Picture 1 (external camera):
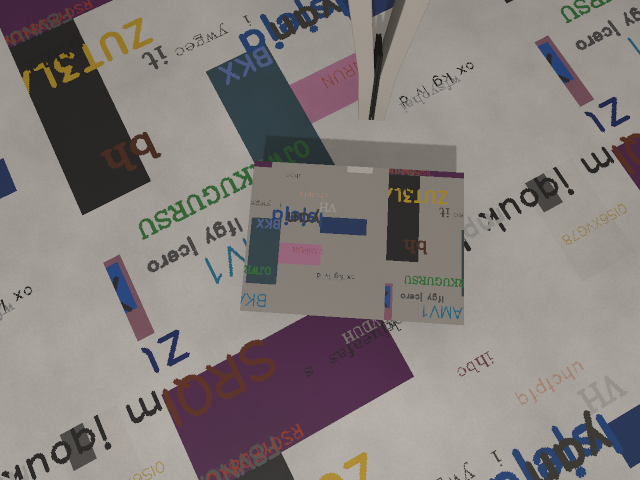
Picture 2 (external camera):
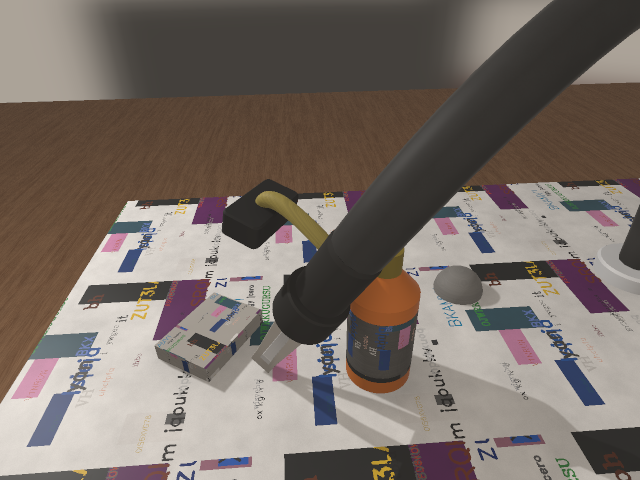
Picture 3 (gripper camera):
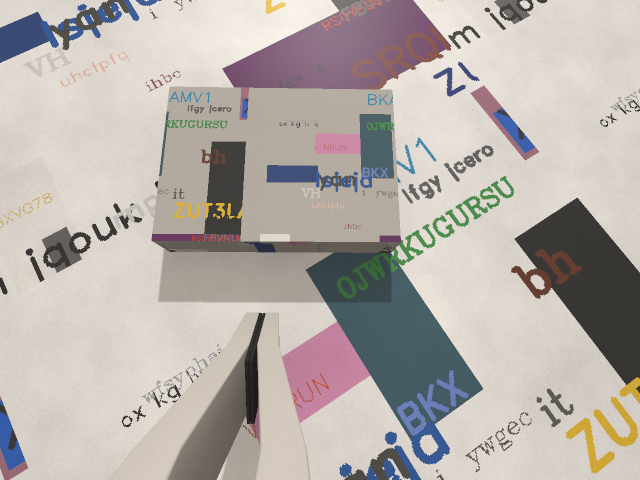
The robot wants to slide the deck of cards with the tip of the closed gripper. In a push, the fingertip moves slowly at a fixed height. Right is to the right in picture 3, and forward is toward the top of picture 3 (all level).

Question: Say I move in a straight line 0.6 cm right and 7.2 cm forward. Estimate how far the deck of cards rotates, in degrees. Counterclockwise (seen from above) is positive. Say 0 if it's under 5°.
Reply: 0

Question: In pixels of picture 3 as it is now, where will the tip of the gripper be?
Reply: [282, 169]
